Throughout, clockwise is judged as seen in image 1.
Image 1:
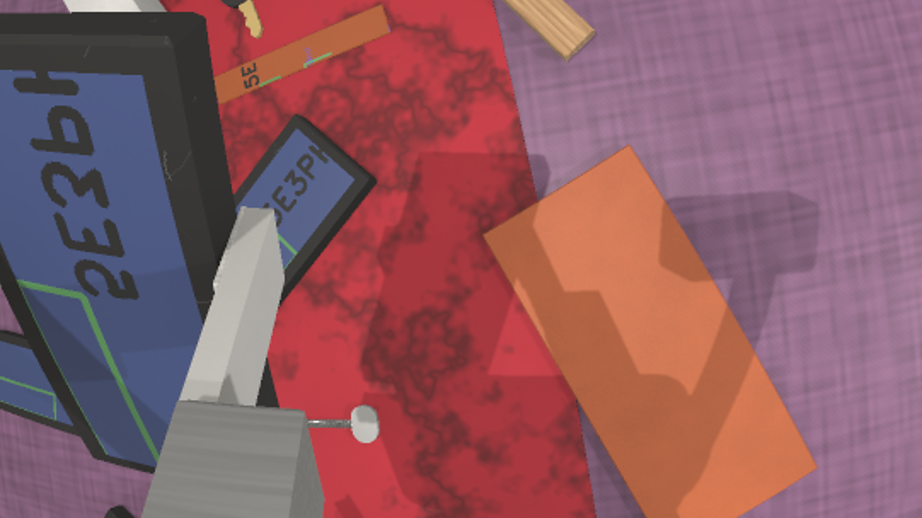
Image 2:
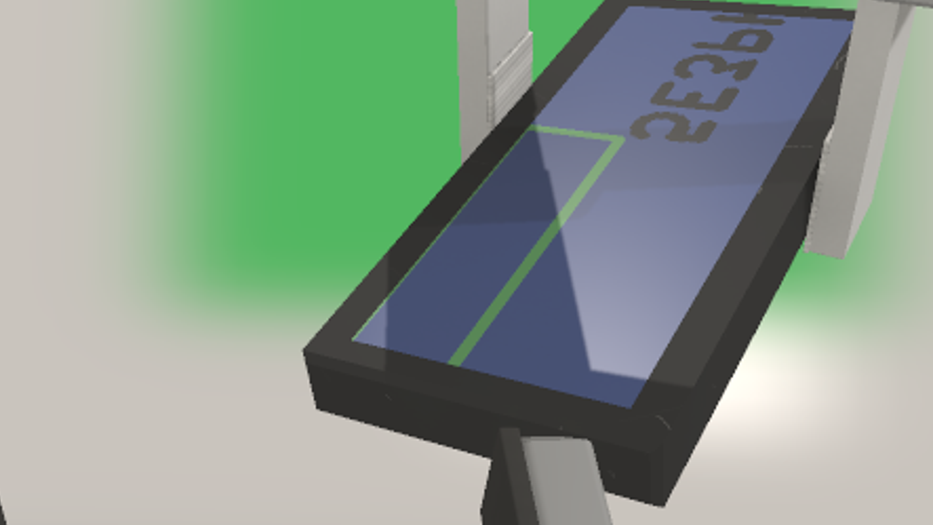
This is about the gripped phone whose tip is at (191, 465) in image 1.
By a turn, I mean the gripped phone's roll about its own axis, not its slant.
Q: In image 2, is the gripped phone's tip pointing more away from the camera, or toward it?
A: Toward
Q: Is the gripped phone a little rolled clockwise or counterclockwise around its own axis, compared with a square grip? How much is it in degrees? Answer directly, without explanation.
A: Clockwise, 5°
